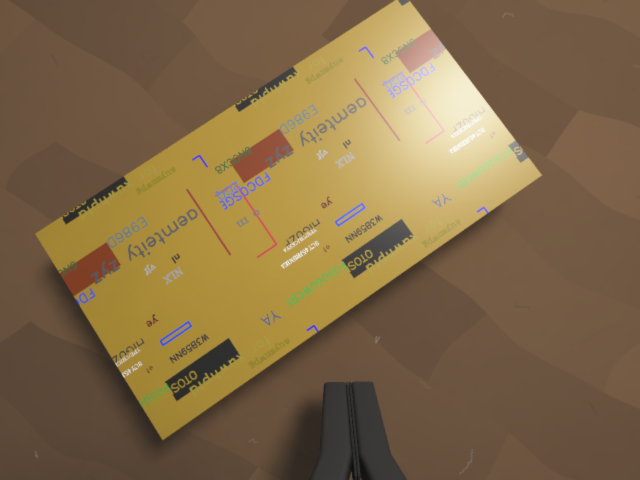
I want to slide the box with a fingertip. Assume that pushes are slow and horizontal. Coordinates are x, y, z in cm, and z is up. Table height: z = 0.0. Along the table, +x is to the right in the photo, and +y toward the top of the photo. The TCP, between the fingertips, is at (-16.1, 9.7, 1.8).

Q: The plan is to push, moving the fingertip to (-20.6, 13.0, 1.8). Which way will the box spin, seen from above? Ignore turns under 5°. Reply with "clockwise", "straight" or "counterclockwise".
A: clockwise
